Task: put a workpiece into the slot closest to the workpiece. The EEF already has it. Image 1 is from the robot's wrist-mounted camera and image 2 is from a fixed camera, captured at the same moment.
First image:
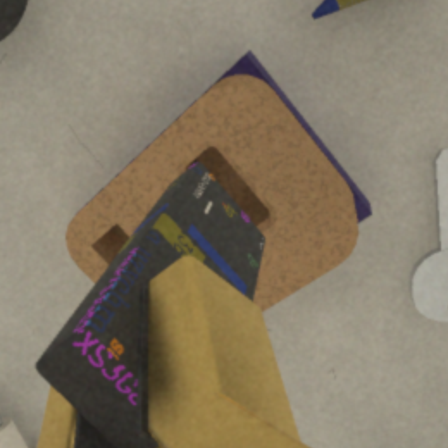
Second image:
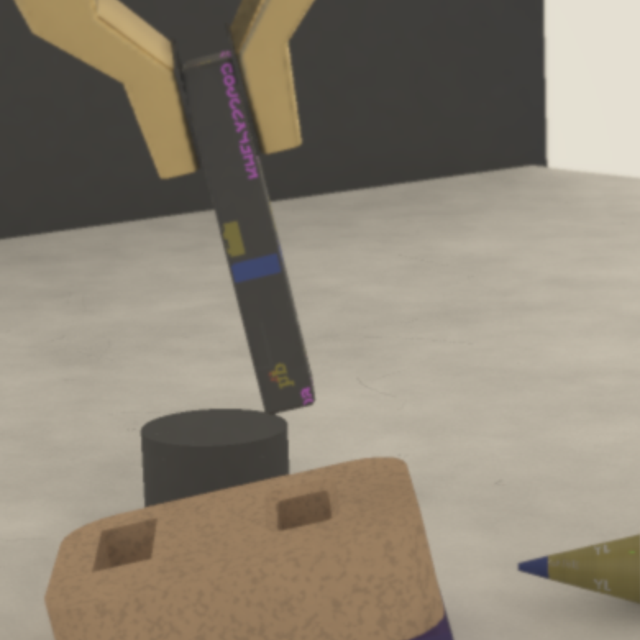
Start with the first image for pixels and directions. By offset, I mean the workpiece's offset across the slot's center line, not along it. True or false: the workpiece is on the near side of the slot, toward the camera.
True
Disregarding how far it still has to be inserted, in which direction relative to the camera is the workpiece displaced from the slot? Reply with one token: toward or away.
toward
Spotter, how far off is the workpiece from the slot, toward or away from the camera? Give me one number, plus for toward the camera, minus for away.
+3.4 mm
